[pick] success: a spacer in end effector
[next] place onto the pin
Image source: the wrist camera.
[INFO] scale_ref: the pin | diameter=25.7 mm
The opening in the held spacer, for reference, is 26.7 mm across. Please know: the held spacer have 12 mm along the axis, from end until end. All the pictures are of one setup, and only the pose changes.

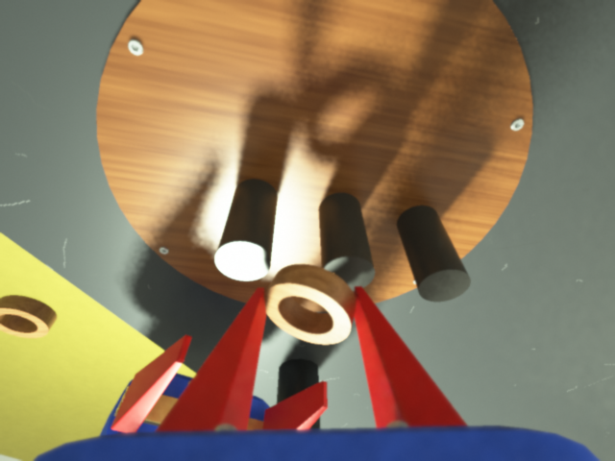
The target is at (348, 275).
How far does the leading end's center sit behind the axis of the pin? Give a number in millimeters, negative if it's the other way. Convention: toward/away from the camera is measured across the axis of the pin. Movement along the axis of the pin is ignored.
3
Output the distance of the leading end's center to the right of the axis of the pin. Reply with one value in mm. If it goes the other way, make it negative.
-17
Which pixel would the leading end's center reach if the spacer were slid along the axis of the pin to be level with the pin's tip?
(313, 281)
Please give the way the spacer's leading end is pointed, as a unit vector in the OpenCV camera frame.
[0.32, -0.61, 0.72]

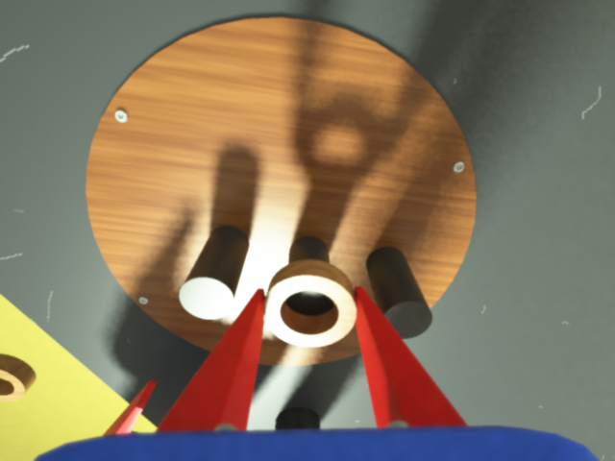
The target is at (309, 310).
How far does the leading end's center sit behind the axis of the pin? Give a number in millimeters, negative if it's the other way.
-11
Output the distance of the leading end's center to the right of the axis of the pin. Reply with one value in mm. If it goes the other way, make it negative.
1
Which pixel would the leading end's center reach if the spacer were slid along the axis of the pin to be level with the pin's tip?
(310, 293)
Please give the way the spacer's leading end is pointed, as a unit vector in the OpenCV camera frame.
[0.05, -0.47, 0.88]

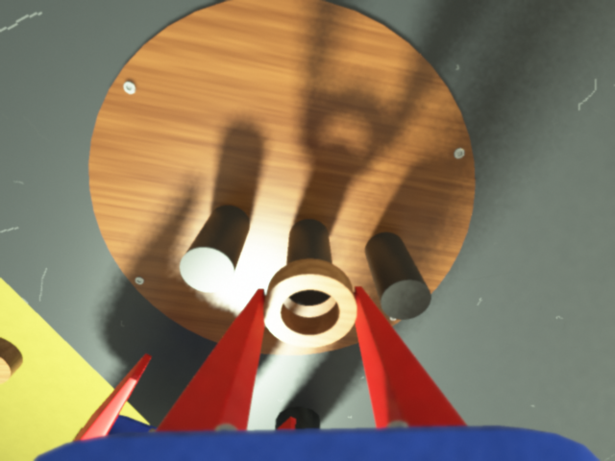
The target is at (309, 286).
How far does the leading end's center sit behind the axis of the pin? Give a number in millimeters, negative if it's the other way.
0
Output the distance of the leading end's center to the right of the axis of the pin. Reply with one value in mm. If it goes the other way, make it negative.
0
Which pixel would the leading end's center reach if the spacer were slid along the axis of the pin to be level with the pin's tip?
(309, 286)
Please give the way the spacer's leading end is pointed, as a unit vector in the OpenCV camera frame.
[-0.01, -0.45, 0.89]

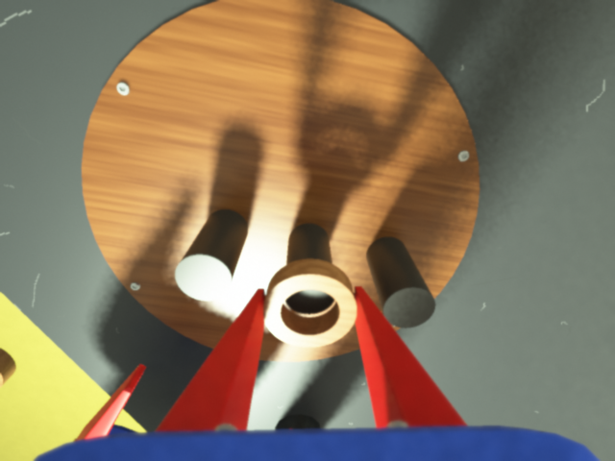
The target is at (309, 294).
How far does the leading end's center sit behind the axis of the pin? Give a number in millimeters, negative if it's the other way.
0
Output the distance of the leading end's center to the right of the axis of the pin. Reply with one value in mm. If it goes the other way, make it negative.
0
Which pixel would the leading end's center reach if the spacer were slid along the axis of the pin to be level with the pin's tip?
(309, 294)
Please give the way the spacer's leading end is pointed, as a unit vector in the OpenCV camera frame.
[-0.02, -0.45, 0.89]

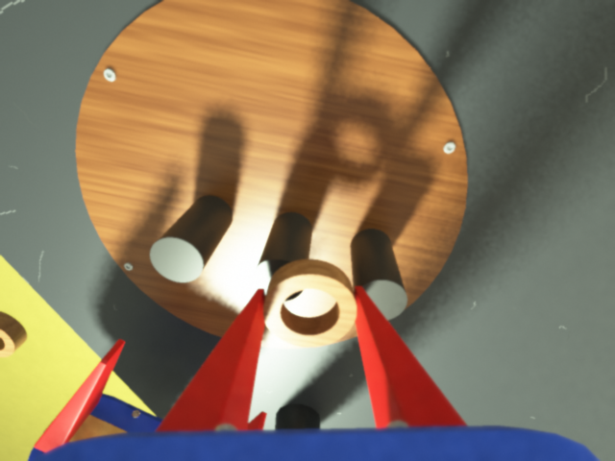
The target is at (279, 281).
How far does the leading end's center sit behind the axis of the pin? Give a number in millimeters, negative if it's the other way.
2
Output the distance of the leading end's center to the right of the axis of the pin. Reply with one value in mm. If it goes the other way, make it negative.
16
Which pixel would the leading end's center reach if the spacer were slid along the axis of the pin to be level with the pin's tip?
(310, 289)
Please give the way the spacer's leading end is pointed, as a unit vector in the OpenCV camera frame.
[-0.01, -0.45, 0.89]

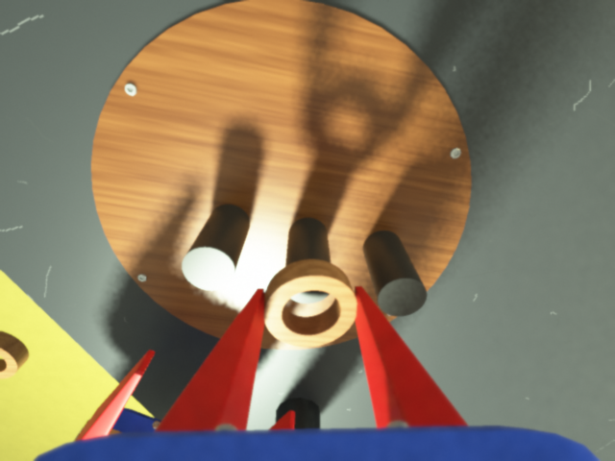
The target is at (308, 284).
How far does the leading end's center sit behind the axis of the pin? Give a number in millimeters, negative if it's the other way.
-2
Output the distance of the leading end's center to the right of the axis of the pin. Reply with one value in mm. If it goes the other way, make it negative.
0
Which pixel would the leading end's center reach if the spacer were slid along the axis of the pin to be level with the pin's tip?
(308, 281)
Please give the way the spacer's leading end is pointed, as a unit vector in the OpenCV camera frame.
[-0.12, -0.47, 0.88]

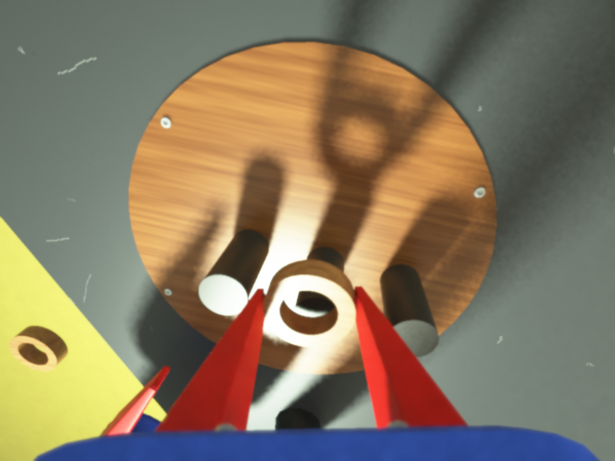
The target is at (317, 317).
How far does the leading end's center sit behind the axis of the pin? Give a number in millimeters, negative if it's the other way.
-18
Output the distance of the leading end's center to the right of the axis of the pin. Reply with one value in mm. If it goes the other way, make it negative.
-5
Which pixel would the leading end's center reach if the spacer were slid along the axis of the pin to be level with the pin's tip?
(312, 288)
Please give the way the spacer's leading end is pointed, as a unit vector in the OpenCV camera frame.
[0.09, -0.47, 0.88]

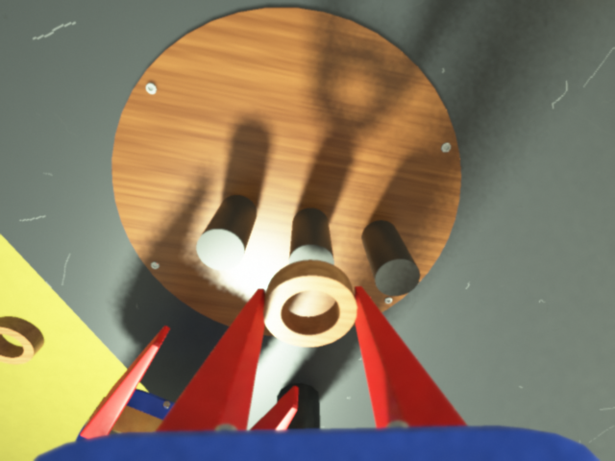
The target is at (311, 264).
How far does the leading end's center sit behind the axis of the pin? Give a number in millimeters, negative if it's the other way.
-1
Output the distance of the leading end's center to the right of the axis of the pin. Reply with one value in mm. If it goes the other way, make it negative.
-1
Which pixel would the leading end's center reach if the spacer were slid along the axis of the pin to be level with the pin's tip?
(308, 262)
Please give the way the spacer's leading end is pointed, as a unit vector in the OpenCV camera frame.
[-0.05, -0.47, 0.88]
